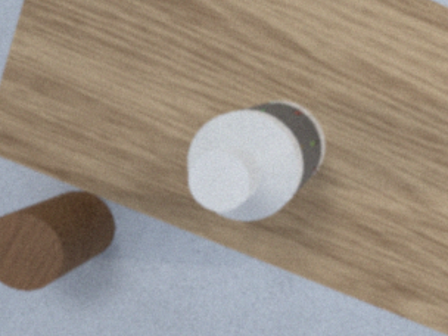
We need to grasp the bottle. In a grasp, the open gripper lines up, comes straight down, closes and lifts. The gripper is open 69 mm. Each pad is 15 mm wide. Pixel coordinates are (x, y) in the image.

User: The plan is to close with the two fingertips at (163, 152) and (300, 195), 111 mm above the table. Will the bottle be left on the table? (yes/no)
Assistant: no
